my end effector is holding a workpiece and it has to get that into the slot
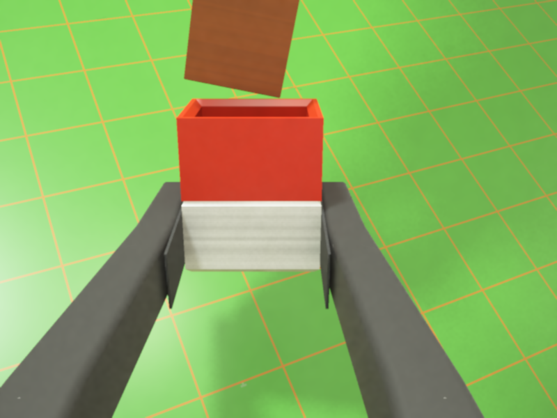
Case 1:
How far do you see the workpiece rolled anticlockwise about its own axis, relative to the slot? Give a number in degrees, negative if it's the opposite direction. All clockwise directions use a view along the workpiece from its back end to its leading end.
-2
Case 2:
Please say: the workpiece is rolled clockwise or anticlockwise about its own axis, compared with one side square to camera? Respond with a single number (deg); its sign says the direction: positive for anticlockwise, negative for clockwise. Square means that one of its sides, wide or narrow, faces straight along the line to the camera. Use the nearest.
-3
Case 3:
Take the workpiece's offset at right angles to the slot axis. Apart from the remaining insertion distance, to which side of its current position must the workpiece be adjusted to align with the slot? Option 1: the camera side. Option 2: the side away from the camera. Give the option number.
1
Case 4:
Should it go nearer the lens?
Yes
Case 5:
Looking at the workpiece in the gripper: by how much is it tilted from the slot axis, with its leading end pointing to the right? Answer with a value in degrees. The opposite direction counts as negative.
-10
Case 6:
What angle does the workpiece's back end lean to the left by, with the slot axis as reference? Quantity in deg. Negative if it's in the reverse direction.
-10
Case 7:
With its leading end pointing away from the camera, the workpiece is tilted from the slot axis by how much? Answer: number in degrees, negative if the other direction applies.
10
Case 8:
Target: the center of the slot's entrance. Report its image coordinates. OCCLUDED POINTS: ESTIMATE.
(252, 107)
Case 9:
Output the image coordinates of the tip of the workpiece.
(235, 78)
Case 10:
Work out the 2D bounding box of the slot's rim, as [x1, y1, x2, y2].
[190, 100, 310, 115]
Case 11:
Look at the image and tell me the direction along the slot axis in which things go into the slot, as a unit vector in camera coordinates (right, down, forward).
[0.00, 0.94, 0.35]
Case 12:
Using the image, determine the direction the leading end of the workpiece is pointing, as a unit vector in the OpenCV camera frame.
[-0.19, 0.85, 0.48]
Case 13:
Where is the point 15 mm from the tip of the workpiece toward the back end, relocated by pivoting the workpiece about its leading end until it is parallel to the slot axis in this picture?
(234, 23)
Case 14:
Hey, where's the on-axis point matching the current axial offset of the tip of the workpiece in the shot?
(252, 85)
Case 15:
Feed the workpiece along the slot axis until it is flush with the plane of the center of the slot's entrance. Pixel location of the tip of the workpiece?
(236, 99)
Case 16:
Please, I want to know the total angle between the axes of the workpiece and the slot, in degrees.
14
